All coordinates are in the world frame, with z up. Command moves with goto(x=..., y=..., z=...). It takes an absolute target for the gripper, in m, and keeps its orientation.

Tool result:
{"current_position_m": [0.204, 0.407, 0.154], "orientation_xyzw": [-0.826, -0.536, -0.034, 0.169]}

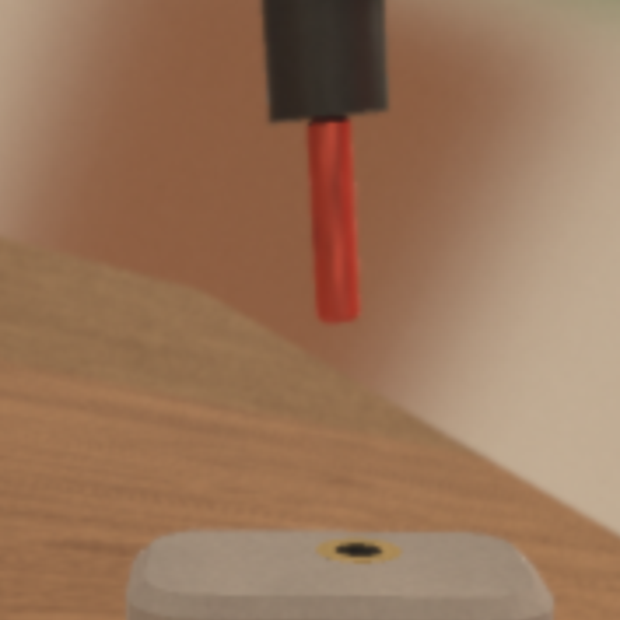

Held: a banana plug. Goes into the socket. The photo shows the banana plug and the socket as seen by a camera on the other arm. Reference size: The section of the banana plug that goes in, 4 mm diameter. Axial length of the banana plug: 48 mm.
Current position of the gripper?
[0.204, 0.407, 0.154]

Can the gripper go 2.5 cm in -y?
goto(x=0.204, y=0.382, z=0.154)
